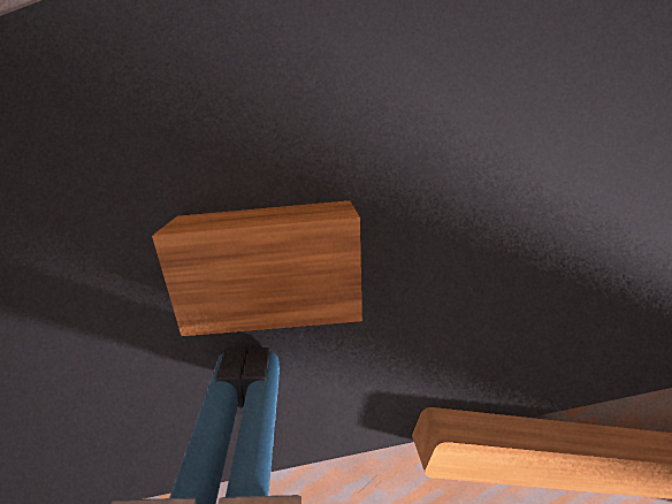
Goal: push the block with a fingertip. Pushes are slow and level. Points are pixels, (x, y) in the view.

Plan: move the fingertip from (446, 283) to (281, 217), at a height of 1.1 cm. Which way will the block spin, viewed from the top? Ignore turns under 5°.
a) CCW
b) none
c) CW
a
